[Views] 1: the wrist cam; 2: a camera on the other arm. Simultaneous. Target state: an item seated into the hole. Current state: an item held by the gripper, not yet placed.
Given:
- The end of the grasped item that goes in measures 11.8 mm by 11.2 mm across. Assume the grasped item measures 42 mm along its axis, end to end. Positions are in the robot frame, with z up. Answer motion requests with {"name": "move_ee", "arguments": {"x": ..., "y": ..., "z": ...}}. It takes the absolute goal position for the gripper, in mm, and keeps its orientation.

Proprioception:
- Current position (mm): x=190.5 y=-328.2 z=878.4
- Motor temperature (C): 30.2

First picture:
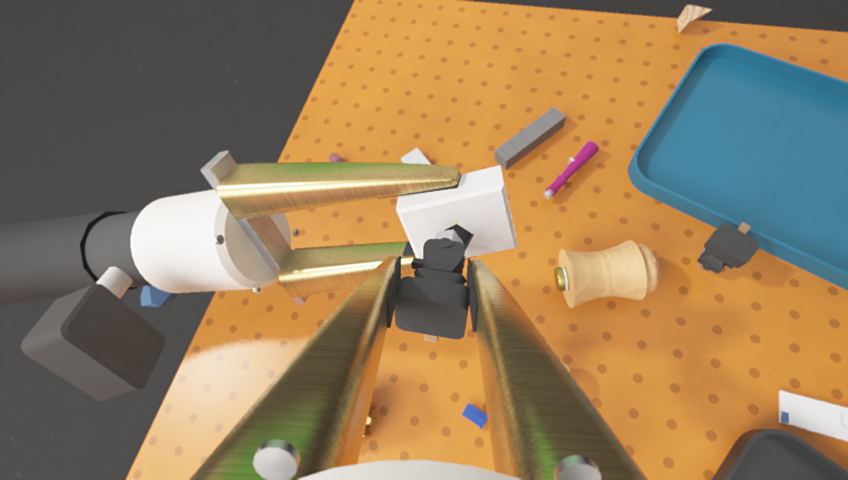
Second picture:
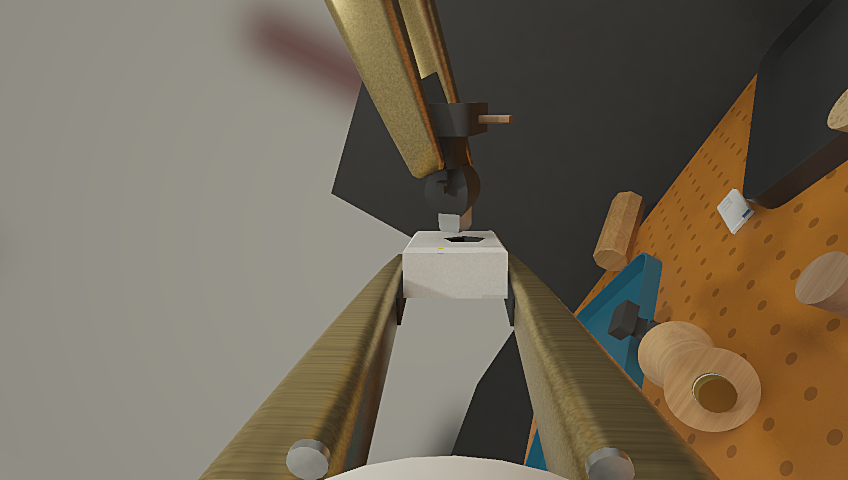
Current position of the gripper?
x=190.5 y=-328.2 z=878.4

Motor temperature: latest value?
30.2 C
